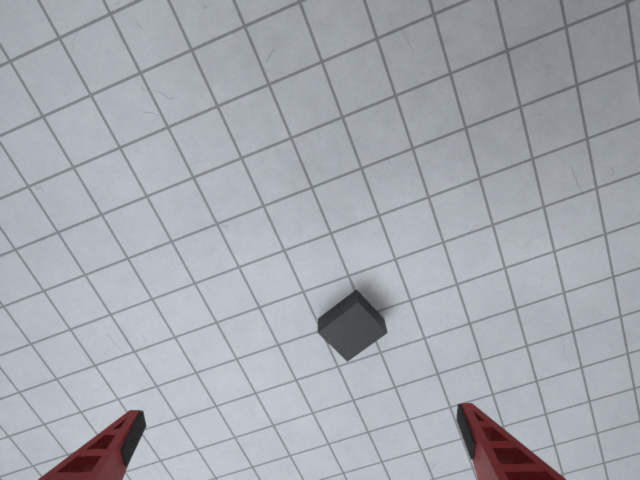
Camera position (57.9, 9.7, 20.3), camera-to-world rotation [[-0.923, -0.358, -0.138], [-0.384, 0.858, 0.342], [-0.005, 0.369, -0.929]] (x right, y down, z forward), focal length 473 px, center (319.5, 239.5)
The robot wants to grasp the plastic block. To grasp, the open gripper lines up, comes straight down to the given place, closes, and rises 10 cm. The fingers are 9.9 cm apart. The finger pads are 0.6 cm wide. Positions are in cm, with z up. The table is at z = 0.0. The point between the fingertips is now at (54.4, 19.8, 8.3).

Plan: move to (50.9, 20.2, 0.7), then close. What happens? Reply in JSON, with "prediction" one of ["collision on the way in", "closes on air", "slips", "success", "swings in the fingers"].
{"prediction": "success"}
